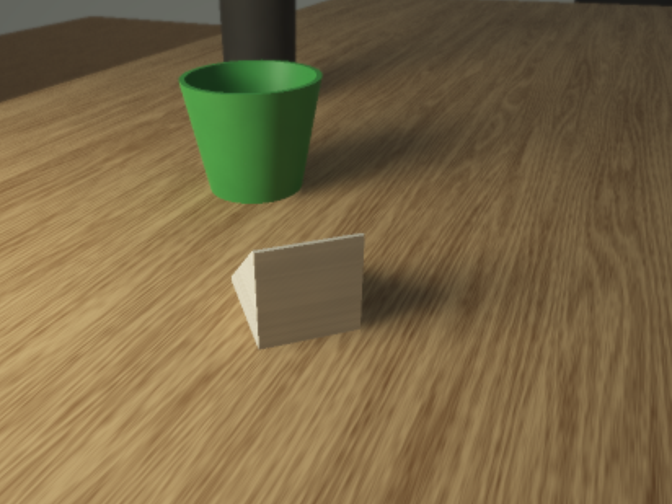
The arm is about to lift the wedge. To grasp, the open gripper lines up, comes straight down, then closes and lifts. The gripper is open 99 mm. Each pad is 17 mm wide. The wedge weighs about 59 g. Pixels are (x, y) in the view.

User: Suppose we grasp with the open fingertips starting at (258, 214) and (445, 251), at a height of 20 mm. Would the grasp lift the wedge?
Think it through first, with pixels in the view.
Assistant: Way in: clear.
Between the pads: nothing. They close 14 mm to the side of it.
Answer: No.
